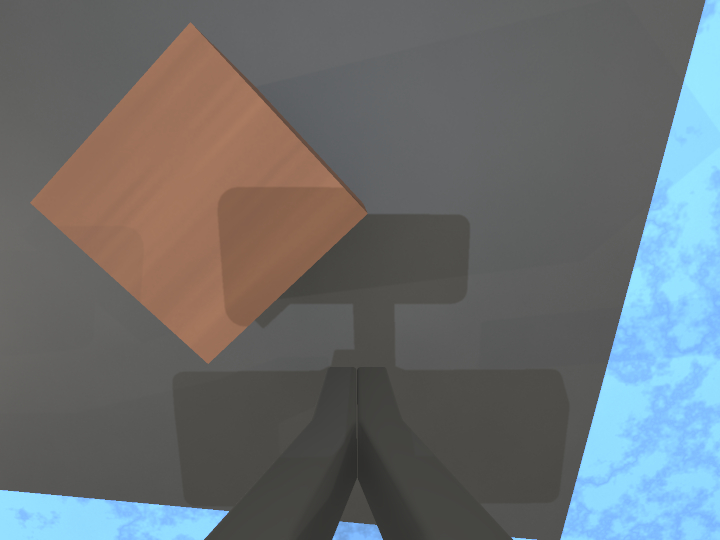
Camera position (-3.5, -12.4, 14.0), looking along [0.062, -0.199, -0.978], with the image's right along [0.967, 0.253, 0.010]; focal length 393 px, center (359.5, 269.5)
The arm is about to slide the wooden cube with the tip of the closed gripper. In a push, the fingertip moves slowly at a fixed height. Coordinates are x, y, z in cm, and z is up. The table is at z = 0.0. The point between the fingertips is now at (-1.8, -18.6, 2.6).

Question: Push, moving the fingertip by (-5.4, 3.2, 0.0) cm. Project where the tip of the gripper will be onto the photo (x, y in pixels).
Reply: (205, 254)

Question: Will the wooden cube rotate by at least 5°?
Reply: Yes.
